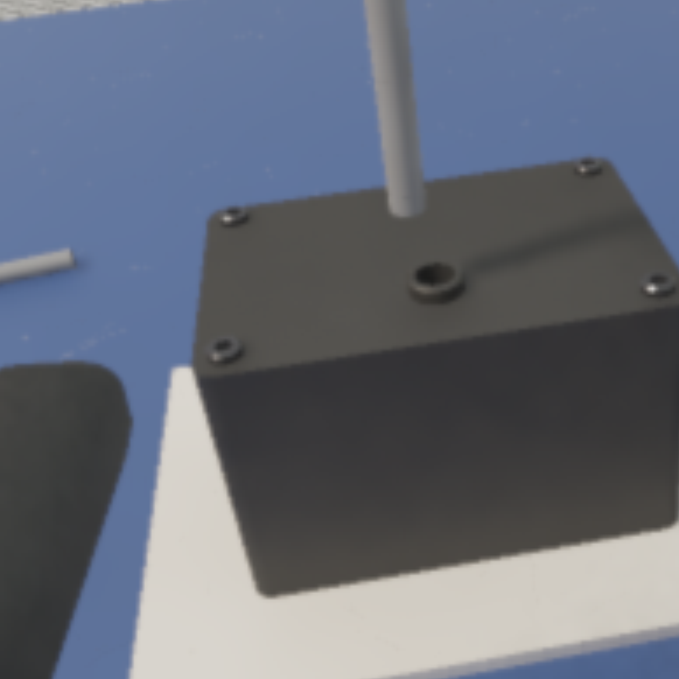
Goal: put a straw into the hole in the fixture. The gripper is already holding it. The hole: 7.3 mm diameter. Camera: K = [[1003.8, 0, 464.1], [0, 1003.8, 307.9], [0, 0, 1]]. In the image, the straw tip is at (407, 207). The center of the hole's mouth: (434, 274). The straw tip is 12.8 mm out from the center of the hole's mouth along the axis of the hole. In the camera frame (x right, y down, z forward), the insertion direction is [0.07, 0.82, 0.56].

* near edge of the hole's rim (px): (436, 285)
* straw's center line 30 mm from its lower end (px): (388, 31)
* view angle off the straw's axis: 60.6°
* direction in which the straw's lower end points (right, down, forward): [0.06, 0.81, 0.58]
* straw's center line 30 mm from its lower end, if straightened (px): (386, 29)
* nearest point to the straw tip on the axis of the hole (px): (427, 209)
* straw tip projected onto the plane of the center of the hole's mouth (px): (415, 272)
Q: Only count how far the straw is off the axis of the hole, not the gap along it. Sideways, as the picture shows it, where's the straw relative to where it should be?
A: Too far left
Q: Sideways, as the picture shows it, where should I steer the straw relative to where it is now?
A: Further right
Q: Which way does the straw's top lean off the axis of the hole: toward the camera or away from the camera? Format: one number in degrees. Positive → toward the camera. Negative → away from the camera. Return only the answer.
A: 1.1
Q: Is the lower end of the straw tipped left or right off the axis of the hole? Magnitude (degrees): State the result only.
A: left, 0.5°
